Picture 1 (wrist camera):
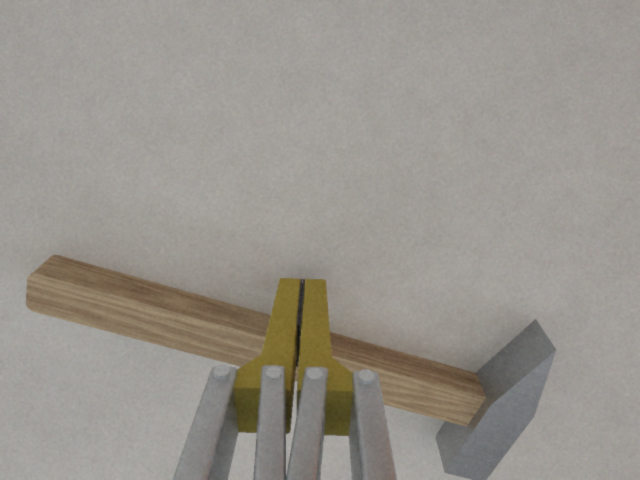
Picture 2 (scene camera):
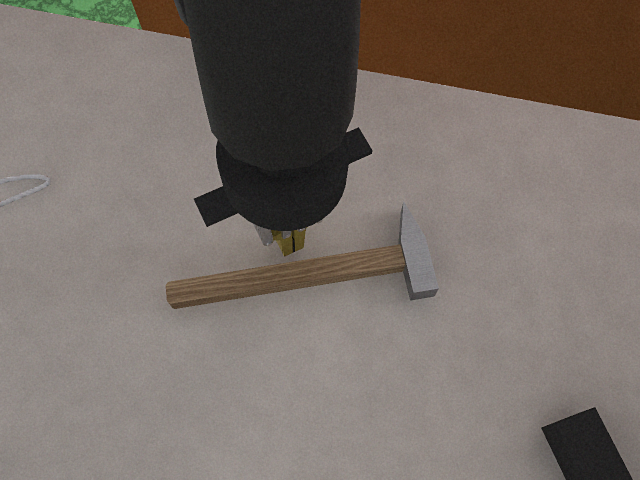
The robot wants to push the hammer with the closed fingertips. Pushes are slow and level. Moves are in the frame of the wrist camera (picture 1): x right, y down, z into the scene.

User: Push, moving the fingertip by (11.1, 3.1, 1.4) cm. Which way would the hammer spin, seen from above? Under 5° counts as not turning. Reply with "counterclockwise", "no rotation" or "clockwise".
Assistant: clockwise

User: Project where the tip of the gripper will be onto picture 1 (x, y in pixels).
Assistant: (561, 365)

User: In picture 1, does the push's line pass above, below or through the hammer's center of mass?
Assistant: Above it
